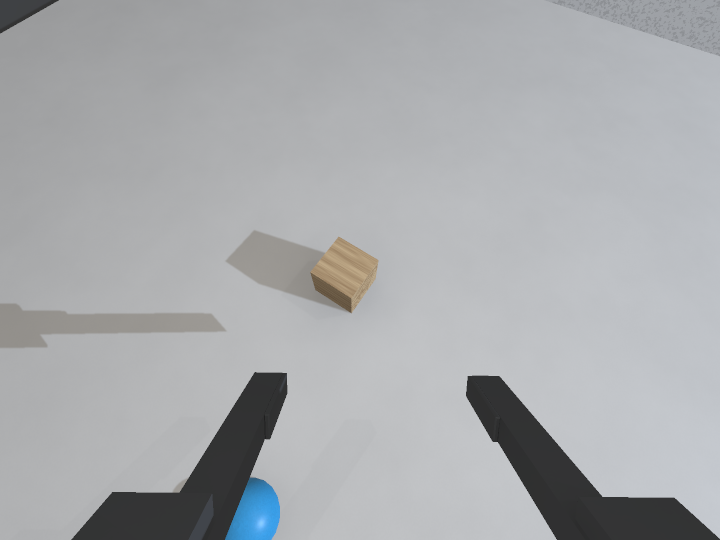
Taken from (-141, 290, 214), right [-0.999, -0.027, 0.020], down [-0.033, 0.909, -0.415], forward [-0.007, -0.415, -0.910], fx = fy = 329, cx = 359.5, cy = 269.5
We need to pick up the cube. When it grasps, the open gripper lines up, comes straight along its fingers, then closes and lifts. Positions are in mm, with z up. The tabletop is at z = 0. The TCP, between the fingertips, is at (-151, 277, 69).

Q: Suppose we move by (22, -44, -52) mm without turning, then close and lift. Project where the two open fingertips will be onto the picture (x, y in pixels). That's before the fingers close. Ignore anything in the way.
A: (275, 314) and (397, 316)

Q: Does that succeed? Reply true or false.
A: false
